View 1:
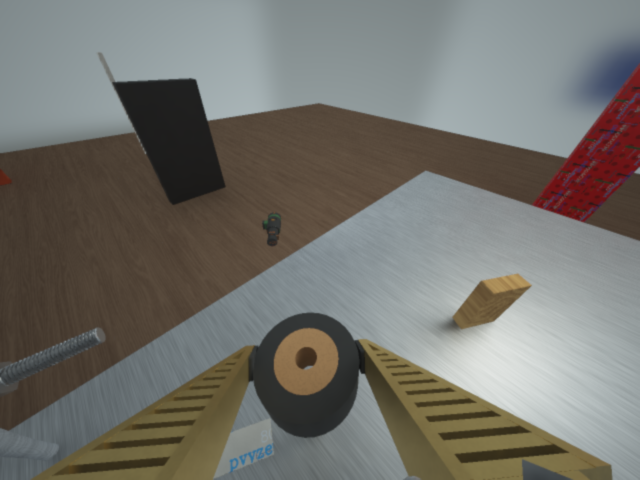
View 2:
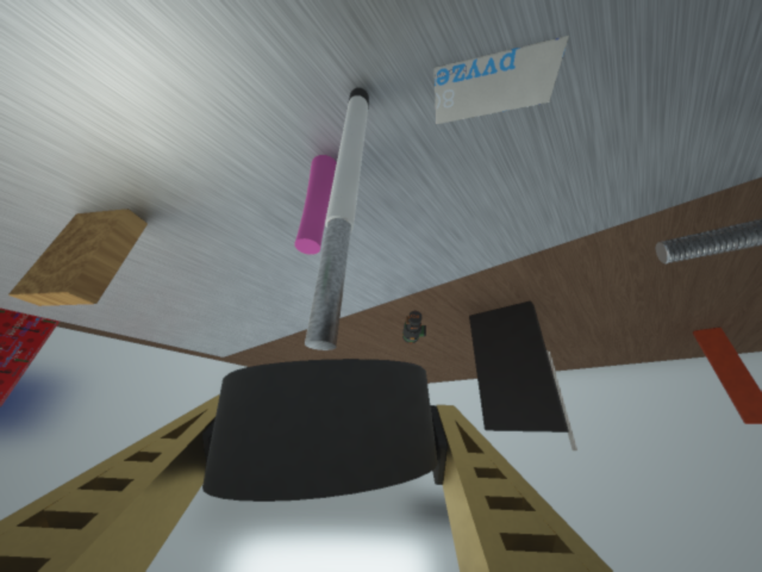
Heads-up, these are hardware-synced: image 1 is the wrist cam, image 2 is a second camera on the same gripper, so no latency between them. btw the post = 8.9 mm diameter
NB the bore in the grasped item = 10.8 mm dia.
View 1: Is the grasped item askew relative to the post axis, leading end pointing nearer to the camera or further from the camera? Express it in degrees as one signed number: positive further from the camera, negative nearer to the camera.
-4
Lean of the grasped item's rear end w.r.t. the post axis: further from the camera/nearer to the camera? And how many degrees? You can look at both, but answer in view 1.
4 degrees further
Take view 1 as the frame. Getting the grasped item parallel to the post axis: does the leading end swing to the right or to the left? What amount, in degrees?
6 degrees left
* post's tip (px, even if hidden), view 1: (317, 382)
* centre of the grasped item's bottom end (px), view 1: (310, 376)
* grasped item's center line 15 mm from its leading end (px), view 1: (307, 363)
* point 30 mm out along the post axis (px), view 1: (318, 361)
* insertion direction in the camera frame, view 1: [-0.03, 0.76, 0.66]
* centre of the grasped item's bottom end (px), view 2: (331, 375)
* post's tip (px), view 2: (320, 345)
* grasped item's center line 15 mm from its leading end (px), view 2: (329, 438)
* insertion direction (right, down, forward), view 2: [0.04, -0.87, 0.50]
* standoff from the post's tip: 8.0 mm
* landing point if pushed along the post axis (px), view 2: (334, 347)
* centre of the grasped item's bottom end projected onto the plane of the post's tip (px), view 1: (310, 381)
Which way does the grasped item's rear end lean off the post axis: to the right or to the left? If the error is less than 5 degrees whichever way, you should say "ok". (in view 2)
right
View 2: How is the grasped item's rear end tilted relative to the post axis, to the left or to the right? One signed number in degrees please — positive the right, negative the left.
6
